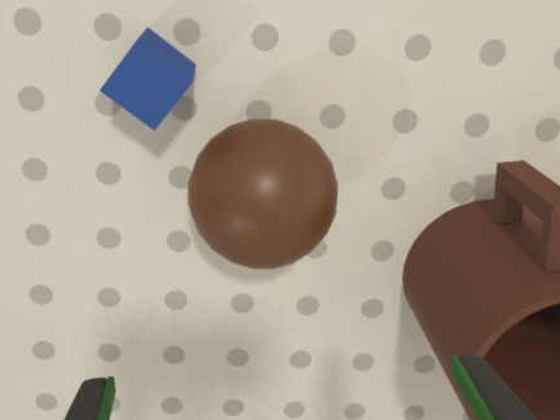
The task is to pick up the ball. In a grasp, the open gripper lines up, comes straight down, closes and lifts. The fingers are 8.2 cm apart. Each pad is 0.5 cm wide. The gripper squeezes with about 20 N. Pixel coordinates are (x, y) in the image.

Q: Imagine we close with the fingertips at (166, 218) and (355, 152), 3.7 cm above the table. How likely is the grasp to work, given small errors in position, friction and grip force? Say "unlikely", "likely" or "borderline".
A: likely
